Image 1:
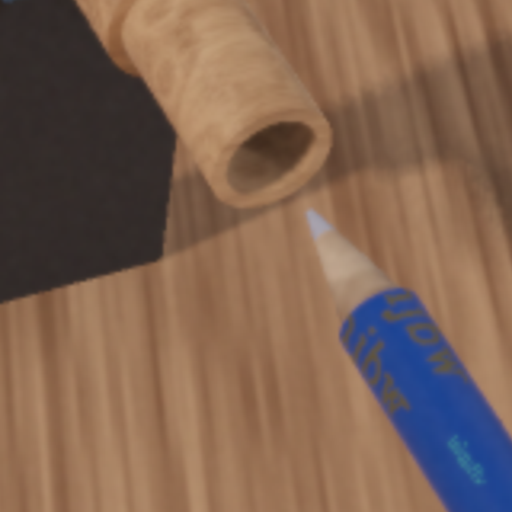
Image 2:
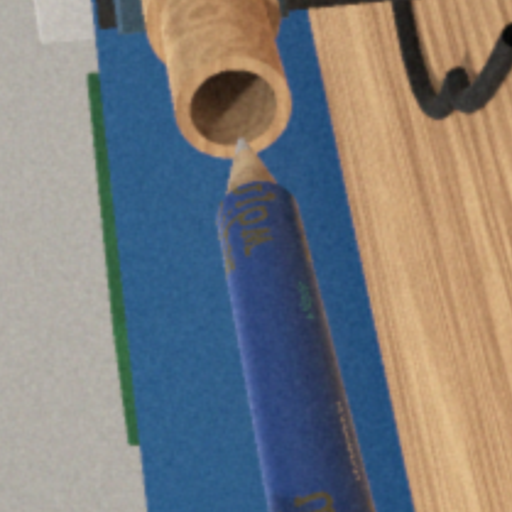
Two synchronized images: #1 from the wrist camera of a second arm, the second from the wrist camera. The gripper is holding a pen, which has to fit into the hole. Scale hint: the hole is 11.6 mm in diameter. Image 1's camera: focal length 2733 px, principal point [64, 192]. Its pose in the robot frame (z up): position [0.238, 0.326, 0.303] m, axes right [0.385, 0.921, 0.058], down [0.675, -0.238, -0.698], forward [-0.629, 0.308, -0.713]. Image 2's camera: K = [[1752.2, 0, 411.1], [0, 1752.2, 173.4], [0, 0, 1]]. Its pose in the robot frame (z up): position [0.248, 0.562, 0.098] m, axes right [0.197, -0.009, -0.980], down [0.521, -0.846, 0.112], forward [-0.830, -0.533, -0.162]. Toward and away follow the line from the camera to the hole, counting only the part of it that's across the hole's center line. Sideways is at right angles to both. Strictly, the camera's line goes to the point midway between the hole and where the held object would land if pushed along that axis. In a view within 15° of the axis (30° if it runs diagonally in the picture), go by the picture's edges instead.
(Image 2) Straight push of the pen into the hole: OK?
Yes. It's lined up and straight, so guide it straight in.
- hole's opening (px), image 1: [271, 158]
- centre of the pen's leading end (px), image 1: [310, 212]
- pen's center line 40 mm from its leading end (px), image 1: [478, 473]
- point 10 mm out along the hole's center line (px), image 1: [310, 217]
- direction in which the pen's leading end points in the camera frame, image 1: [-0.38, -0.67, 0.64]
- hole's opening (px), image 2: [233, 108]
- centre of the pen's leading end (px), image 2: [241, 141]
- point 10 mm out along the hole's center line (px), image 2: [242, 146]
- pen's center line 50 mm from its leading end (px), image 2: [294, 387]
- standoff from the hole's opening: 9.2 mm
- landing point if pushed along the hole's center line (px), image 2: [233, 105]
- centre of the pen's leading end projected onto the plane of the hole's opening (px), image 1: [274, 158]
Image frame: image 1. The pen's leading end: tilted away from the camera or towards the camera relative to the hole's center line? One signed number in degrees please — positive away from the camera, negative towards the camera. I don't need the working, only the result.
0
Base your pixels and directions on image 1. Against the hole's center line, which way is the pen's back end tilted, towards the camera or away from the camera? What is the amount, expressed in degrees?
0°
